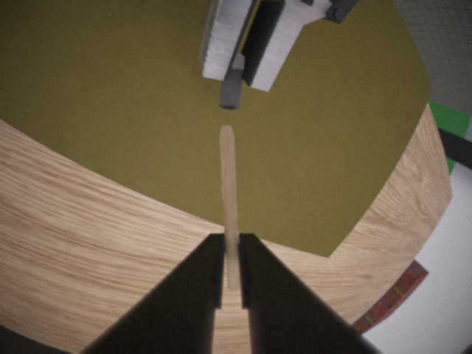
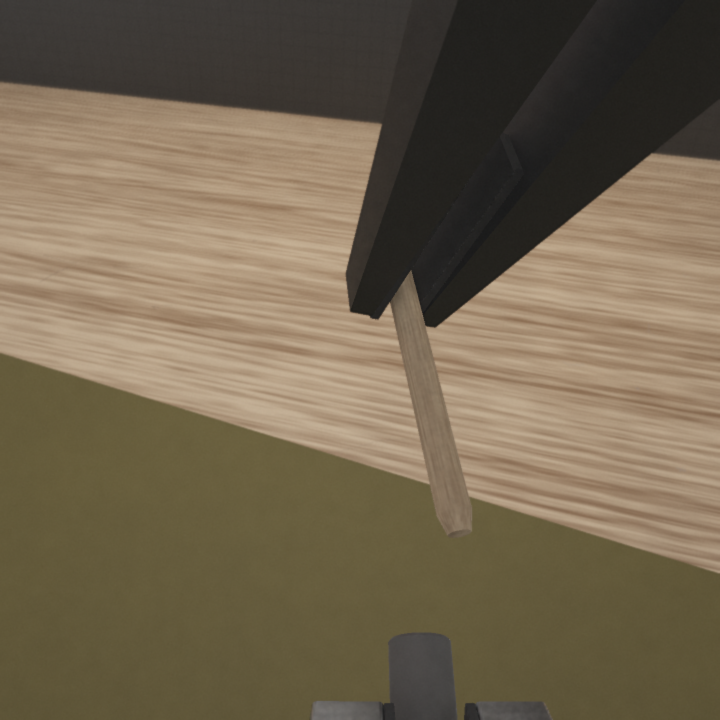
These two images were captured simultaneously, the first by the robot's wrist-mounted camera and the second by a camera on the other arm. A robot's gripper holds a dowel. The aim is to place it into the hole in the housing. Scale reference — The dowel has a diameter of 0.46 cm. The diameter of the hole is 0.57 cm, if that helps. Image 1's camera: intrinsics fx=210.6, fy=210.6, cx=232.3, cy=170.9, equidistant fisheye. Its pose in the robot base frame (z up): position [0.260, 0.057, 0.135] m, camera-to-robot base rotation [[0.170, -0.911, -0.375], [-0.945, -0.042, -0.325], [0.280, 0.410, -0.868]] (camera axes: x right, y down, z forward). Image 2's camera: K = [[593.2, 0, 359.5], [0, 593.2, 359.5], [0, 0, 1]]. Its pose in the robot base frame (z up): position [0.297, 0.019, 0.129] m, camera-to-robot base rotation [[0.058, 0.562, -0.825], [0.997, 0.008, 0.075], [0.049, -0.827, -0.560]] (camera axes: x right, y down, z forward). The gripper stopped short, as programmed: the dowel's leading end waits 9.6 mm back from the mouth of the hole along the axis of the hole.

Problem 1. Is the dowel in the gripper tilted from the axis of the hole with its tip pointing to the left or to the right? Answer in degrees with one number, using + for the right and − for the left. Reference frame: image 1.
-9

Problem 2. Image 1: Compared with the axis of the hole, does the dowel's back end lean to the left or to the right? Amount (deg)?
9 degrees right

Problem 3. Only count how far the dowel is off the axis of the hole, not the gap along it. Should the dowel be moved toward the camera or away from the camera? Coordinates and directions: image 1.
away from the camera

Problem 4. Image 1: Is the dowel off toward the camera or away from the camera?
toward the camera
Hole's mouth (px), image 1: (228, 107)
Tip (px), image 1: (226, 126)
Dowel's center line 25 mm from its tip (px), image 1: (229, 202)
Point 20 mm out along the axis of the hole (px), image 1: (223, 157)
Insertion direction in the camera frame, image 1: [0.11, -0.99, -0.06]
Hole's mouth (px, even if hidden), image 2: (419, 639)
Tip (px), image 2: (459, 533)
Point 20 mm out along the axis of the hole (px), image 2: (411, 498)
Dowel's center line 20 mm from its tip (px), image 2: (427, 398)
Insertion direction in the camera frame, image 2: [0.00, 0.80, -0.60]
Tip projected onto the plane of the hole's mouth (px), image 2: (467, 614)
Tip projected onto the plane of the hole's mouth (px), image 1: (229, 98)

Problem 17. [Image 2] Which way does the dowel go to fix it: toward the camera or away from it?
Away from the camera, 12 mm.

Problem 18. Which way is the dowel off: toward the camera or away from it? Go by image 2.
Toward the camera, 12 mm.

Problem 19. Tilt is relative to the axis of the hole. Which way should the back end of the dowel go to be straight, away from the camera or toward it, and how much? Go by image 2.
Away from the camera, 4 degrees.

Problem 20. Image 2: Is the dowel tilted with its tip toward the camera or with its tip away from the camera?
It's tilted 4° with its tip away from the camera.
